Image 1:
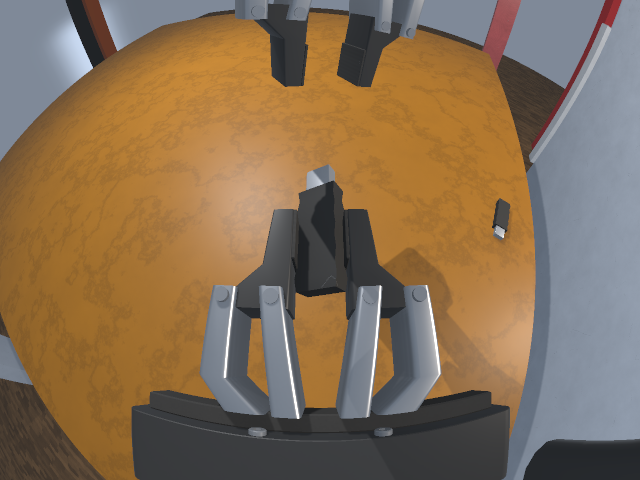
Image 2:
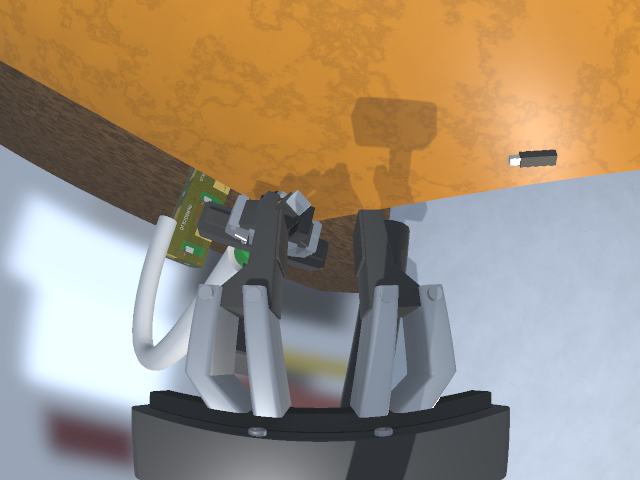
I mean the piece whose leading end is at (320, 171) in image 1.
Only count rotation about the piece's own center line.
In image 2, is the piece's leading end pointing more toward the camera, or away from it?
Toward
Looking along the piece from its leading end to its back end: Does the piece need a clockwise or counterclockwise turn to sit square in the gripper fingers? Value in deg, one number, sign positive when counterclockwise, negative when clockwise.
+30
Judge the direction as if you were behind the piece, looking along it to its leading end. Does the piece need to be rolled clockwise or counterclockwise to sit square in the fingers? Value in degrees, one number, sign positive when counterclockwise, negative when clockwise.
-30
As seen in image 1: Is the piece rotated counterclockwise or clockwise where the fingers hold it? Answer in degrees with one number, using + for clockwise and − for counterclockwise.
-30
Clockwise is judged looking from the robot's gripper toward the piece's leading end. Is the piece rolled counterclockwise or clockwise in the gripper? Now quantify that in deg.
30° counterclockwise
